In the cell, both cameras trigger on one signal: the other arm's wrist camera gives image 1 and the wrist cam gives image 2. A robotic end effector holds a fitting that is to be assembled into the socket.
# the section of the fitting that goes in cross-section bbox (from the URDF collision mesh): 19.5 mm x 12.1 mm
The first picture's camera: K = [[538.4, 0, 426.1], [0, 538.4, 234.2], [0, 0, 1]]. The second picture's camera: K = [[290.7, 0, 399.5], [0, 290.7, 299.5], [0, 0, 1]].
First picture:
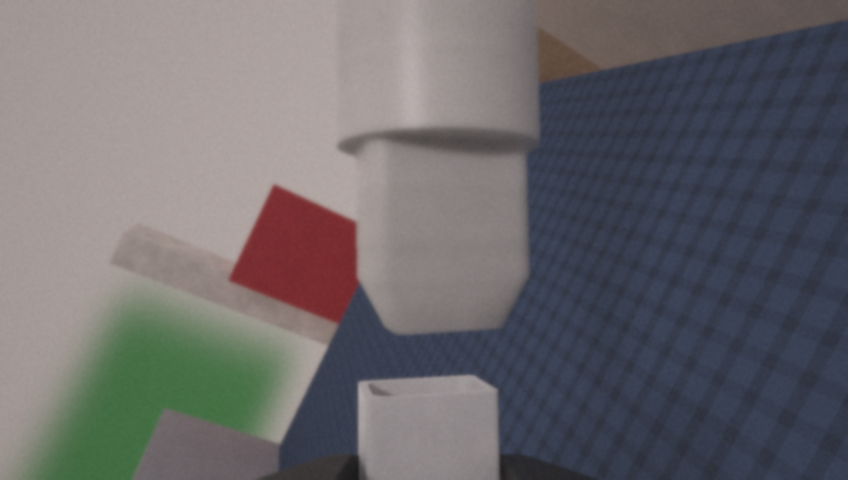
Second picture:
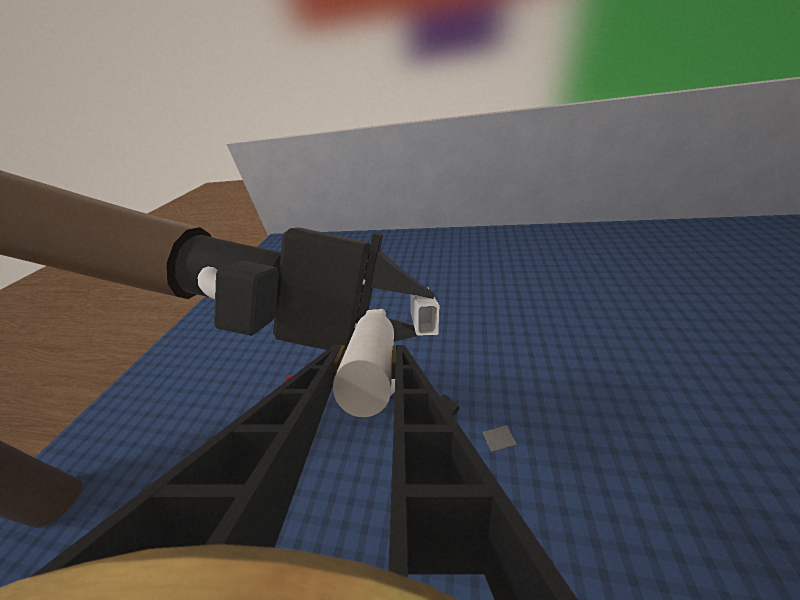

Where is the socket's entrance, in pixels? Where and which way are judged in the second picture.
(427, 319)

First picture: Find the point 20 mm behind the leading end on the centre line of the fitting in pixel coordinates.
(439, 164)

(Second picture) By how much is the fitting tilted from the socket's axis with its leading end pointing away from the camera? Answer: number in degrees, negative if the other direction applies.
1

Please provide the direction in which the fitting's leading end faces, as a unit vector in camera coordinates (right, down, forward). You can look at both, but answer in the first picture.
[0.02, 1.00, -0.03]

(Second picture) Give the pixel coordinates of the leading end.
(377, 320)

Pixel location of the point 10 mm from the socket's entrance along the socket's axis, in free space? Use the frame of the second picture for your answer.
(429, 324)

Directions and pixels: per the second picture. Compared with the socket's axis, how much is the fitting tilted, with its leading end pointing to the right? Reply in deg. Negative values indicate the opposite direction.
2

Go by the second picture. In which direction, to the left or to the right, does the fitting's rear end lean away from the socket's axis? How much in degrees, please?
2° left

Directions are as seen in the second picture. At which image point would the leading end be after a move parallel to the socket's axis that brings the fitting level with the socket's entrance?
(378, 314)

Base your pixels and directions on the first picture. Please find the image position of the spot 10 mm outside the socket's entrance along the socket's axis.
(424, 332)

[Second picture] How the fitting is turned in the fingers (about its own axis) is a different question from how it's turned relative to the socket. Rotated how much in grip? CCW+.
+4°

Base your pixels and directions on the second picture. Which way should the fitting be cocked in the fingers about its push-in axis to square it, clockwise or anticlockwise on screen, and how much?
clockwise, 4°

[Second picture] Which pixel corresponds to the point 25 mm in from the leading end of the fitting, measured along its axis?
(374, 334)

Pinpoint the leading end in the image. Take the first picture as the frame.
(442, 326)

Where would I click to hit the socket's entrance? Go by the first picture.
(424, 386)

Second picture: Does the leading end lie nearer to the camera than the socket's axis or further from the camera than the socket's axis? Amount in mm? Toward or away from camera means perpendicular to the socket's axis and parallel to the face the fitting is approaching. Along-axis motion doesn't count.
11 mm nearer

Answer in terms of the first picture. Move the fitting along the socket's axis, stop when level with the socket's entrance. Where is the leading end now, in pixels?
(444, 446)
